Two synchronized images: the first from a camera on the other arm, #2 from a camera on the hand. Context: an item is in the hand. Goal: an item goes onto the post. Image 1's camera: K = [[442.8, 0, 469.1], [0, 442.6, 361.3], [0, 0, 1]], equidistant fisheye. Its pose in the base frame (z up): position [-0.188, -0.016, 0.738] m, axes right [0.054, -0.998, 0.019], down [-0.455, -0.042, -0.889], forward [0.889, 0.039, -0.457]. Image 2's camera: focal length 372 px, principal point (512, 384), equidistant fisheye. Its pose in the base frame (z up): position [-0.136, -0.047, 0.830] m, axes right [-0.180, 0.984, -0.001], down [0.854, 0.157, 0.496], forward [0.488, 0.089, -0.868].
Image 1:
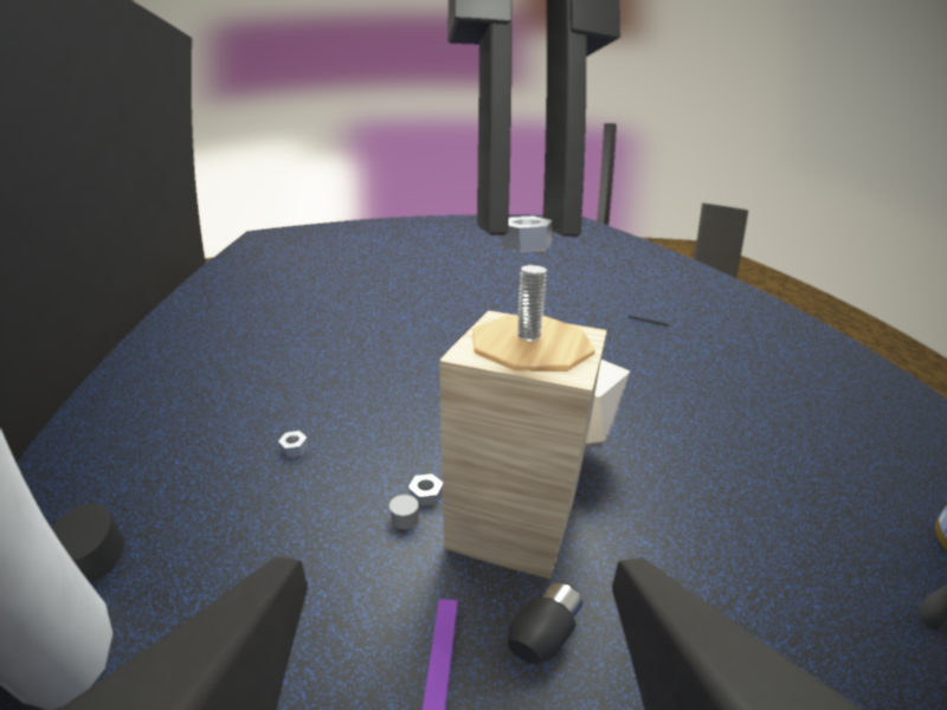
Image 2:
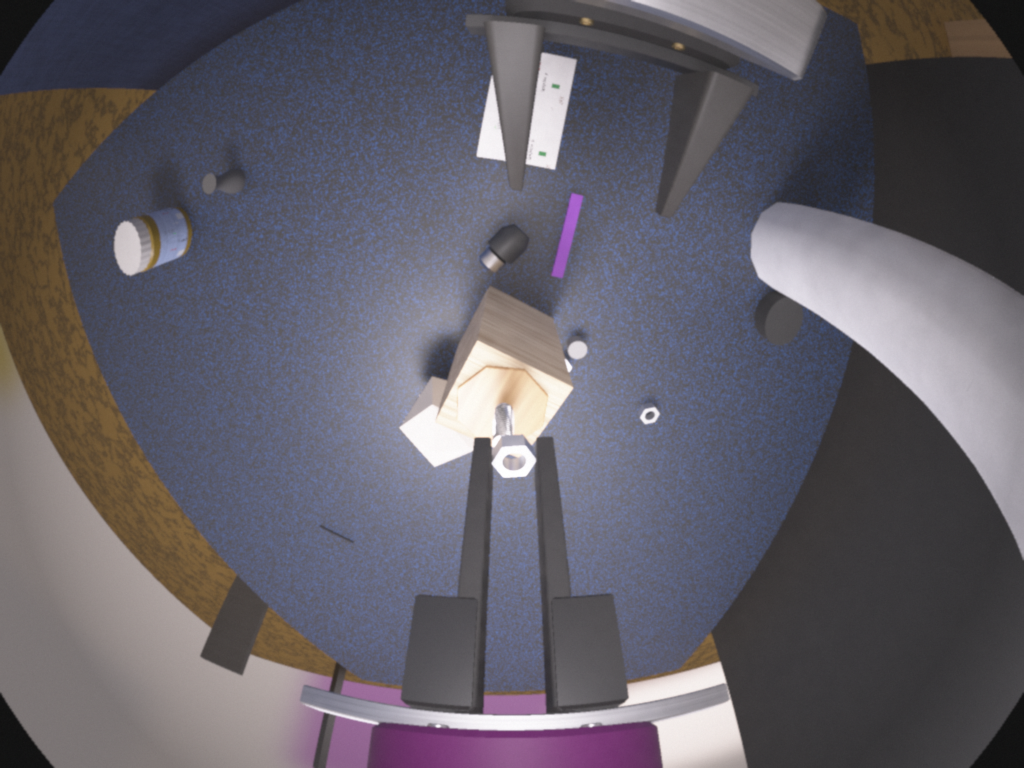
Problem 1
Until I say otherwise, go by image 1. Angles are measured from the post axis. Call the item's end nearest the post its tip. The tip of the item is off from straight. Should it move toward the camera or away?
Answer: toward
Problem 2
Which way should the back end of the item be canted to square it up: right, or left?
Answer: It should be canted right.
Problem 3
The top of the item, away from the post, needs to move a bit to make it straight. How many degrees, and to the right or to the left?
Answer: 3.8° to the right
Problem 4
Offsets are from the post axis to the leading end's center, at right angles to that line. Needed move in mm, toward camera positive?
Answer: -5.8 mm
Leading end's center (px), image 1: (526, 245)
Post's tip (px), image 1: (533, 269)
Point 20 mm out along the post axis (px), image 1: (537, 215)
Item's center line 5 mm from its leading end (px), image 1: (526, 231)
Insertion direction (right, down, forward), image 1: [-0.02, 0.89, 0.46]
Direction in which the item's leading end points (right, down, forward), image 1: [0.05, 0.86, 0.50]
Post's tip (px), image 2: (502, 443)
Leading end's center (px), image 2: (512, 449)
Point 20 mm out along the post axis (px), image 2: (501, 473)
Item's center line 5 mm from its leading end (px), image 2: (513, 456)
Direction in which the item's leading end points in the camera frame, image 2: [-0.08, -0.46, 0.88]
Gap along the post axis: 10.1 mm
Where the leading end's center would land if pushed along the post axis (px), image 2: (512, 435)
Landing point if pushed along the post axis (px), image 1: (525, 272)
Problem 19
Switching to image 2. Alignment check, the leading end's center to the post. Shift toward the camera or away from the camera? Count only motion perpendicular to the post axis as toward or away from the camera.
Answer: Away
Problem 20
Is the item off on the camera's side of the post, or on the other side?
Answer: the camera's side
